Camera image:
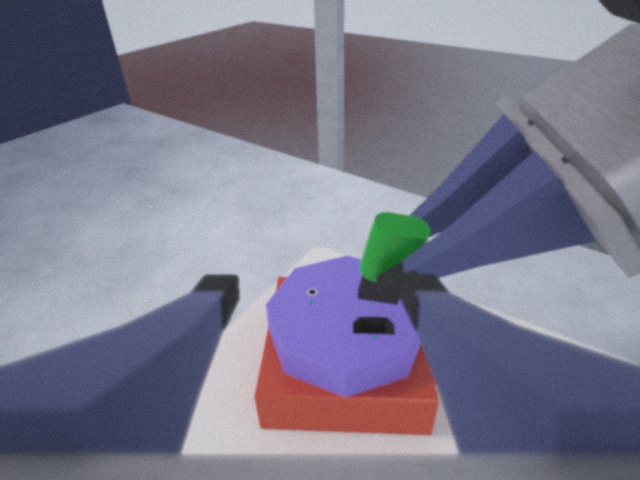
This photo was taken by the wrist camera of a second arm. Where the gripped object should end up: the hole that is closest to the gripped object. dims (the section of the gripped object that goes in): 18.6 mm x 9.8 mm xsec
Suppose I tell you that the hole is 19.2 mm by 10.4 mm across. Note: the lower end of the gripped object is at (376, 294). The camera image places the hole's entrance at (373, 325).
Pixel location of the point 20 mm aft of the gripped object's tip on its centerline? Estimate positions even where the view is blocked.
(388, 264)

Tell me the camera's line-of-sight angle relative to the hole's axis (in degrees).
43°

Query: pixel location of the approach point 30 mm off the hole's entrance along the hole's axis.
(376, 279)

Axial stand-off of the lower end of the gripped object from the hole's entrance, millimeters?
20 mm

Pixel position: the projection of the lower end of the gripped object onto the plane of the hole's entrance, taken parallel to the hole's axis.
(375, 324)

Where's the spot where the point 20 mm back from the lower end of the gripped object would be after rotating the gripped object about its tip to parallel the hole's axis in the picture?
(379, 261)

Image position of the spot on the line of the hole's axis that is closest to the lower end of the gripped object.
(375, 295)

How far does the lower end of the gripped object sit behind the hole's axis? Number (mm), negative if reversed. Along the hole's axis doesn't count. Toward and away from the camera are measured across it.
0

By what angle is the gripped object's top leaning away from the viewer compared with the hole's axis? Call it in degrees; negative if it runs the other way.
-3

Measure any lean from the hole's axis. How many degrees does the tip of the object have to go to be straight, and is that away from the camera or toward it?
3°, toward the camera

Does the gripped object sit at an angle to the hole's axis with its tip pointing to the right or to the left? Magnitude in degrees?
Left, 11°

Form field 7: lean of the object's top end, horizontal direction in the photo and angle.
Right, 11°

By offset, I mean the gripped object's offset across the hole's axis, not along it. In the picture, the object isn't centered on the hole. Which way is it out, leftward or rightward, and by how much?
Rightward, 1 mm

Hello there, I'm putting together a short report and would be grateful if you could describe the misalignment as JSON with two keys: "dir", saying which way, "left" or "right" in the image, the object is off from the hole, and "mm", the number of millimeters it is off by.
{"dir": "right", "mm": 1}
